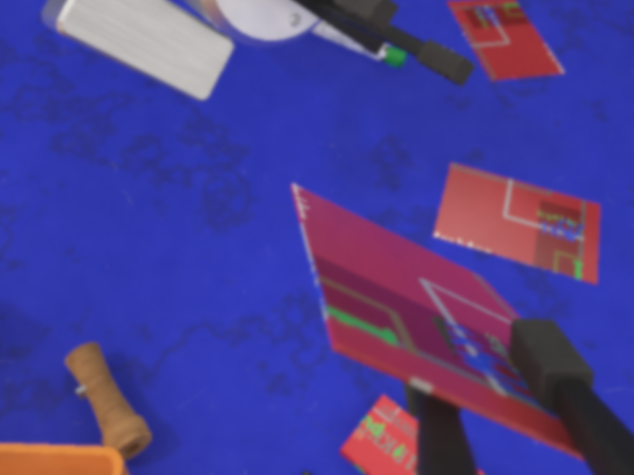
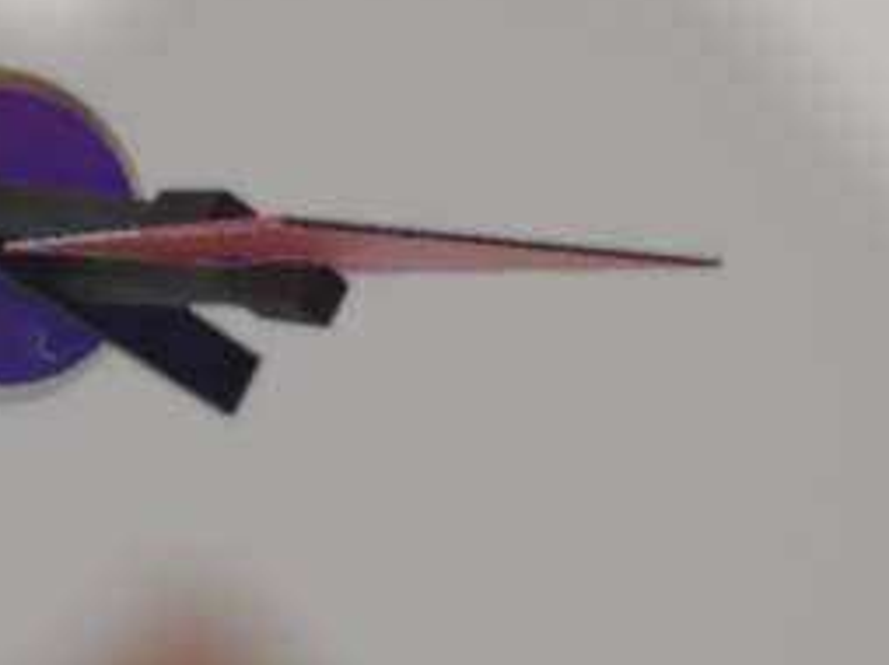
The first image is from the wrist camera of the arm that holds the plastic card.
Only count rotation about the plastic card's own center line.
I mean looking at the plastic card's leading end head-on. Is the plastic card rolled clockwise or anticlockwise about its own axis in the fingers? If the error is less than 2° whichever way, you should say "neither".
anticlockwise

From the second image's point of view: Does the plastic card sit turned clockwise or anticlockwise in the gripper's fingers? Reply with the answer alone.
anticlockwise

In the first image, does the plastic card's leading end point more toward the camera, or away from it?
away

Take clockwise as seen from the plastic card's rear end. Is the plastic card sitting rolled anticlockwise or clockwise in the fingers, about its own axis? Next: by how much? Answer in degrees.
27.0° clockwise

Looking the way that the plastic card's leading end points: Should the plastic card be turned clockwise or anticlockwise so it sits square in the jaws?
anticlockwise
